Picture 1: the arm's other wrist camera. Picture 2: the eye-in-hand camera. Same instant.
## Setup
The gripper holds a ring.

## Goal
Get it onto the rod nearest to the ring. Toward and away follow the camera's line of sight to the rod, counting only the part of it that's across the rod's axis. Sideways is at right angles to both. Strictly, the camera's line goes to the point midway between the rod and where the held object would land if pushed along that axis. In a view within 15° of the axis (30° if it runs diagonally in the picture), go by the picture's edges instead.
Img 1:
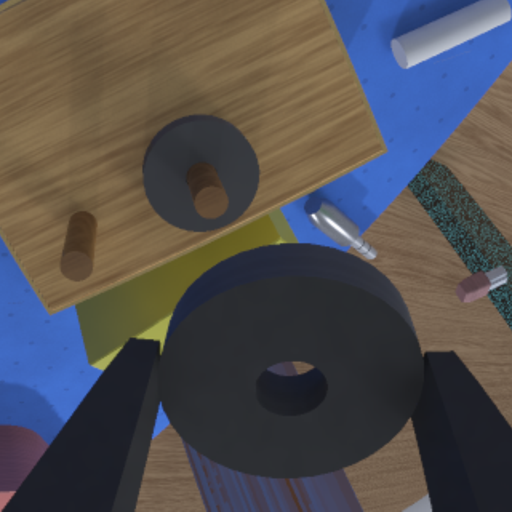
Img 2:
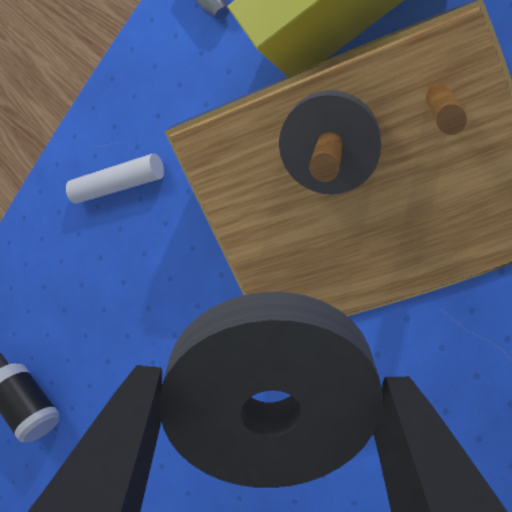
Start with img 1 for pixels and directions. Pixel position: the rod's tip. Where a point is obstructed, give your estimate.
[211, 202]
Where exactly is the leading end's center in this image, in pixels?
[290, 350]
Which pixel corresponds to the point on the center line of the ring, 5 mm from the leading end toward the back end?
[290, 371]
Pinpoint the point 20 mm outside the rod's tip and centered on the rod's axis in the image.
[221, 230]
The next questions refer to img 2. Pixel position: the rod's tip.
[324, 167]
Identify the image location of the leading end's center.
[270, 380]
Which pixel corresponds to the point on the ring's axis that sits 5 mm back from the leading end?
[270, 398]
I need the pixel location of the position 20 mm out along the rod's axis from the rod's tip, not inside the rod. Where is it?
[318, 191]
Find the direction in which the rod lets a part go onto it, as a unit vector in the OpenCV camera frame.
[0.31, -0.29, 0.91]
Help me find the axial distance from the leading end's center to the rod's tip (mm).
88.0
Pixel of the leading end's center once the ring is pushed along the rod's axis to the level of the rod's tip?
[321, 193]
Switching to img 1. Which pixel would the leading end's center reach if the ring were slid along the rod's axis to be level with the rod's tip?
[212, 172]
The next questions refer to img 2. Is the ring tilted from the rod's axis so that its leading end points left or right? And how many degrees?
11 deg left
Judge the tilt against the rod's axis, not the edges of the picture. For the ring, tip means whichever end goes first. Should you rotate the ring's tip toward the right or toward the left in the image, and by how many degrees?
Toward the right, 11°
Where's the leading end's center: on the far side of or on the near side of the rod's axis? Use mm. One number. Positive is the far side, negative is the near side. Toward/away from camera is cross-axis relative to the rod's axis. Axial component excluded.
8.3
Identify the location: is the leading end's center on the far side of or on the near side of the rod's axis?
far side
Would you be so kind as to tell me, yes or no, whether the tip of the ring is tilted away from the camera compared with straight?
Yes
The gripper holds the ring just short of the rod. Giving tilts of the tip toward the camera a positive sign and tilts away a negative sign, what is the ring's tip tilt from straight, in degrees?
-6°
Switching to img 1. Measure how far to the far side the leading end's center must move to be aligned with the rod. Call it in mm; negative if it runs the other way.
7.8
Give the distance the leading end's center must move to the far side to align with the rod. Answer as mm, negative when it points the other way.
7.8
